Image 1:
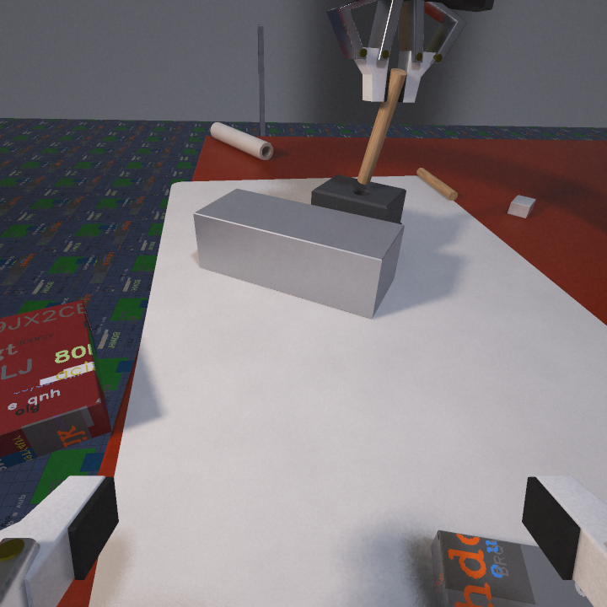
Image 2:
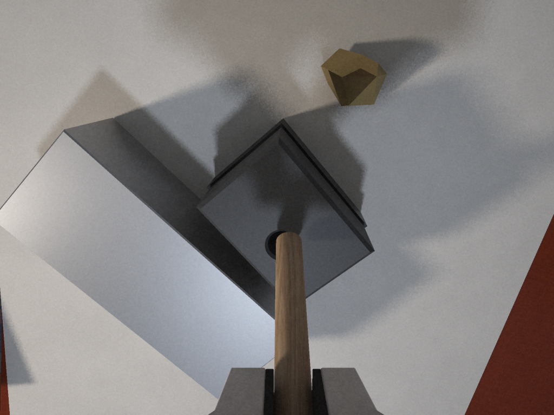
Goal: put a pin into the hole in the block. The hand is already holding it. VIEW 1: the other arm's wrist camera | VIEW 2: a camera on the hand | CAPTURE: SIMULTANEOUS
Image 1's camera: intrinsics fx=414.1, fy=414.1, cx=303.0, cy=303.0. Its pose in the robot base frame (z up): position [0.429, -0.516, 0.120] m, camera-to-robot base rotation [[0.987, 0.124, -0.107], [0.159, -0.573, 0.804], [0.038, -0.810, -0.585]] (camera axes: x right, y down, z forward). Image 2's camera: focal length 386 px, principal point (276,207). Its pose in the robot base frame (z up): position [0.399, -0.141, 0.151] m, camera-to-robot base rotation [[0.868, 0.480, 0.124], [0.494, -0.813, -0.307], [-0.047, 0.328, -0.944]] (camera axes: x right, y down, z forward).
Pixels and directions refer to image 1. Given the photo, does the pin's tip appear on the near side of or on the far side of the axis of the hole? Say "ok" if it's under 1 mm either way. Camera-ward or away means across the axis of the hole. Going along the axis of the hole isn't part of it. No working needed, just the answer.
far side
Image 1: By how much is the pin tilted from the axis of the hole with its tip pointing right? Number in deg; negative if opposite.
-10
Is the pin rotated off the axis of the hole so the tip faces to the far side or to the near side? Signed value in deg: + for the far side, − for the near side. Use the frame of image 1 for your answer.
+13
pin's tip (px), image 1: (363,180)
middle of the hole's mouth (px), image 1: (362,192)
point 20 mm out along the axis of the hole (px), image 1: (365,166)
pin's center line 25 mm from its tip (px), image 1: (373,151)
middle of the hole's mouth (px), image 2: (282,245)
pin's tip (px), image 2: (288,241)
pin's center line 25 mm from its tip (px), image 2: (290,289)
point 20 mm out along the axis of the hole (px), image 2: (280,268)
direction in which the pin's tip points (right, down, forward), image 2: [0.01, -0.58, 0.82]
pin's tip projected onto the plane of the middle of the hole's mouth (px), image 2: (289,234)
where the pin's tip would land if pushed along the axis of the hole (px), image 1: (362,189)
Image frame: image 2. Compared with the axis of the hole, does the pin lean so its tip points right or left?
left
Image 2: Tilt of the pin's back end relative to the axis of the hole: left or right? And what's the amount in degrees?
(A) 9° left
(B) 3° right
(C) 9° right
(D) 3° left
B
